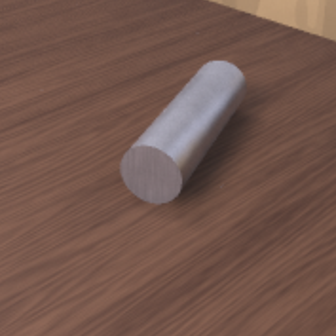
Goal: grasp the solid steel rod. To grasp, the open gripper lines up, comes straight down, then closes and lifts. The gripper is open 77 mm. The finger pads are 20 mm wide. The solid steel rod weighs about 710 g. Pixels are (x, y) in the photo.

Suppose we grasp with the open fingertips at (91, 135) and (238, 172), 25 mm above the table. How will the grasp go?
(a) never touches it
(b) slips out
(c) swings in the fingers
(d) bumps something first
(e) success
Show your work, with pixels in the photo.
Way in: clear.
The fingers overlap it by 7 mm from their tips.
They meet a corner or a slope.
That's too steep for friction to hold.
Answer: b
